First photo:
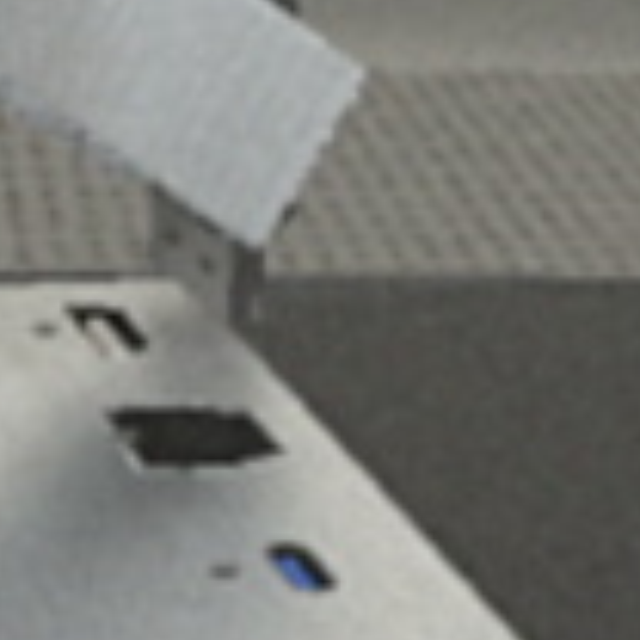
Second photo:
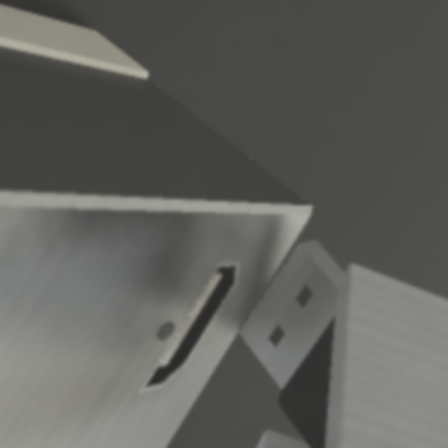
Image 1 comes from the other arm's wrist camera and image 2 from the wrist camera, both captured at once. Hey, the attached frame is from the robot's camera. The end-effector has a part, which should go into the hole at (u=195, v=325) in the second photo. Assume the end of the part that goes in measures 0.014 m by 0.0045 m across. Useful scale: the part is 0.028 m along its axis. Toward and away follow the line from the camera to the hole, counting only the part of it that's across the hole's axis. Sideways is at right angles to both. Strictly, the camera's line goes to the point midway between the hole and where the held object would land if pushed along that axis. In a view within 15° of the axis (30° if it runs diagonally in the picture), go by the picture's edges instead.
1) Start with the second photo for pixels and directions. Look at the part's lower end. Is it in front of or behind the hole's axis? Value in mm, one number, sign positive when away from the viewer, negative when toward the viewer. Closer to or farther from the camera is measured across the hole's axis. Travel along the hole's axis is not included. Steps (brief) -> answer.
The second photo: tip at (281, 283), hole at (195, 325)
The first photo: tip at (211, 290), hole at (109, 329)
Let g be the gap along the axis, d the offset away from the second photo's camera, and s the offset downward in the second photo
s ≈ -8.9 mm
In the second photo it looks 4.0 mm out along the axis: 0.91 g + 0.4 d + 0.02 s = 4.0
In the first photo it looks 8.6 mm across the axis (right is positive): 0.99 d - 0.14 s = 8.6
Solving: g = 1.3 mm, d = 7.4 mm
Answer: 7.4
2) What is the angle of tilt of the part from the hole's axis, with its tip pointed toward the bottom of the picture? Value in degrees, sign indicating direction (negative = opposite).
-10
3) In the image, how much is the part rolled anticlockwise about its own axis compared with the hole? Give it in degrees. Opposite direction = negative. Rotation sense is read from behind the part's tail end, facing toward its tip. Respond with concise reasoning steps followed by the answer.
Across its tip, its midline runs from (251, 327) to (311, 238)
Matched to the hole, that would run from (242, 329) to (320, 237)
So it's rolled about 14° anticlockwise
Answer: 14
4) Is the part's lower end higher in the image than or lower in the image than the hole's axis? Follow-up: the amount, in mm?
8.9 mm higher
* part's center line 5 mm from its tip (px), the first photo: (212, 237)
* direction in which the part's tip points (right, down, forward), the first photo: [-0.04, 0.88, 0.48]
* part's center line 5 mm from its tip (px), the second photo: (308, 316)
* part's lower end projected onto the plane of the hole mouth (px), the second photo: (272, 276)
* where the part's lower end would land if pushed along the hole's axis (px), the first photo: (210, 305)
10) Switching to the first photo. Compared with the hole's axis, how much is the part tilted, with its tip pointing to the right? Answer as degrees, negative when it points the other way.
1
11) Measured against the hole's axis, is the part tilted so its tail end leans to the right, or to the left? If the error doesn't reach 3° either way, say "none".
none
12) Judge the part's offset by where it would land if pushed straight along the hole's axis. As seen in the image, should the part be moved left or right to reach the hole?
Left
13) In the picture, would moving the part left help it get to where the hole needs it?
Yes
